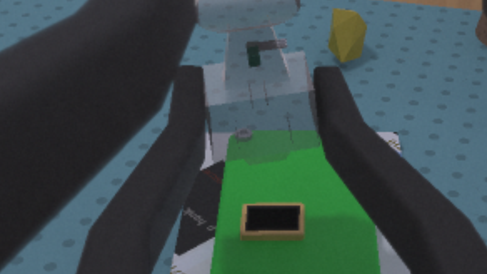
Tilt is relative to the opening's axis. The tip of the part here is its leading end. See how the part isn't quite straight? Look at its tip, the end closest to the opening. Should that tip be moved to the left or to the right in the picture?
Left

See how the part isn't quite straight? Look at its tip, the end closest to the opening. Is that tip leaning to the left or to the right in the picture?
Right

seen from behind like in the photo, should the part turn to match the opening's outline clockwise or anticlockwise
clockwise

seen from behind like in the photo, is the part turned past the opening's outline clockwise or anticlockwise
anticlockwise

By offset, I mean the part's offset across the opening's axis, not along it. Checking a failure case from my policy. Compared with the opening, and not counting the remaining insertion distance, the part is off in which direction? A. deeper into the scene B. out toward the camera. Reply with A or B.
B

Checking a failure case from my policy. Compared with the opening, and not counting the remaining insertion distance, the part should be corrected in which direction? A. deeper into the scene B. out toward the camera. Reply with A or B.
A

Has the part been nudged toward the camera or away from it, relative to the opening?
Toward it

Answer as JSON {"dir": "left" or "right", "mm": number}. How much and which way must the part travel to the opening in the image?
{"dir": "right", "mm": 1.5}
